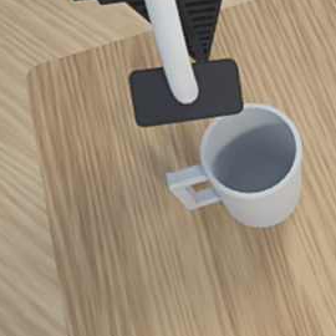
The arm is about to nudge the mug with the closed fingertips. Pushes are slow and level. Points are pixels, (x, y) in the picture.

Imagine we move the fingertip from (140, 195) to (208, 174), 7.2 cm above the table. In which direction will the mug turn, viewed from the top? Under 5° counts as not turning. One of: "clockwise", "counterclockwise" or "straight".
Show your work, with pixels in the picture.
In the picture, it goes mostly right.
The center of mass is at (249, 175). Projected to the push's height, it's at (246, 164).
The push's line passes through the center of mass.
Pushing right, through the center of mass, slides it with almost no turn.
Answer: straight
